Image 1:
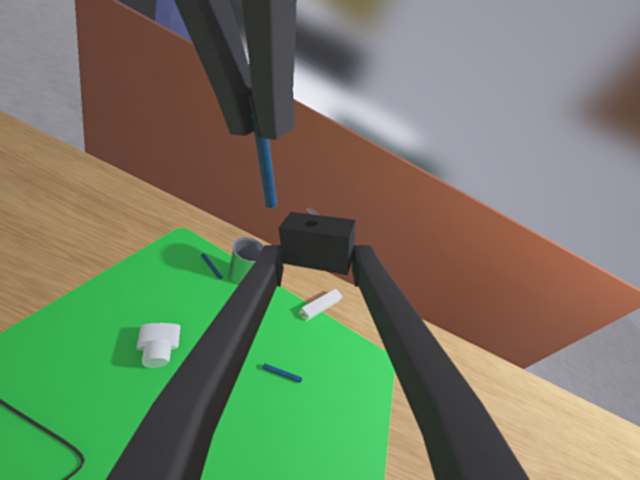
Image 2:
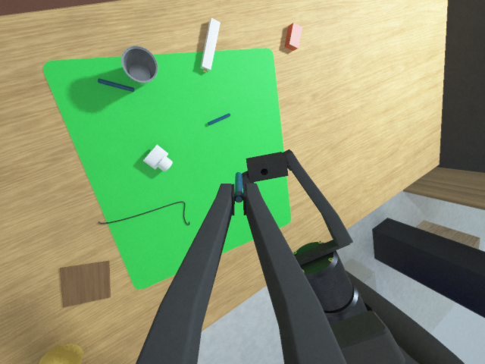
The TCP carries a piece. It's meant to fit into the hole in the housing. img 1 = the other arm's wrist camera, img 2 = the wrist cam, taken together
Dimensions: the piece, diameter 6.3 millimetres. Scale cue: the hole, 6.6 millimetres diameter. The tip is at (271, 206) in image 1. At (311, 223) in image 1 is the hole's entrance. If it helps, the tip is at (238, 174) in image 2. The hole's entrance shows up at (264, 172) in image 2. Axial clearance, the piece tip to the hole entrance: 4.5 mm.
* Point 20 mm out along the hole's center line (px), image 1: (309, 186)
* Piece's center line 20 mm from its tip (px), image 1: (266, 170)
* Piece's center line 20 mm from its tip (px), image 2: (238, 184)
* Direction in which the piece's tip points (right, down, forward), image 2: [-0.01, -0.40, 0.92]
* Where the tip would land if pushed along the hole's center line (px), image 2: (238, 173)
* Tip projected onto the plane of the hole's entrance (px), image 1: (272, 214)
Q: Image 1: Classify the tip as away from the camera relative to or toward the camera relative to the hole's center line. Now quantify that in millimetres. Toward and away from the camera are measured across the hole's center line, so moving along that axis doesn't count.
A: 12.9 mm away
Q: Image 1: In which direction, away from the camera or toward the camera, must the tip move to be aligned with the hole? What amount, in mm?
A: 12.9 mm toward
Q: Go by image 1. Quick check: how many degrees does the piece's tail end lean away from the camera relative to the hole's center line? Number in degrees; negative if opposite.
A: 0
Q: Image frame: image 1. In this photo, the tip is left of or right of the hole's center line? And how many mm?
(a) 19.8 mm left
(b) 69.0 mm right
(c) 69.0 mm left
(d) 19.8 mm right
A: a
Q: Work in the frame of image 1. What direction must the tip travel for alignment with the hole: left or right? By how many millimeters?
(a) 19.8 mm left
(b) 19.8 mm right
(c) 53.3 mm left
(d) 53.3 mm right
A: b
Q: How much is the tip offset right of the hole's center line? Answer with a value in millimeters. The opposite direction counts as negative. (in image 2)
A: -23.4
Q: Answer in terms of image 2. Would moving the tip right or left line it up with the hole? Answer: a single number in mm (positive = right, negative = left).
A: 23.4
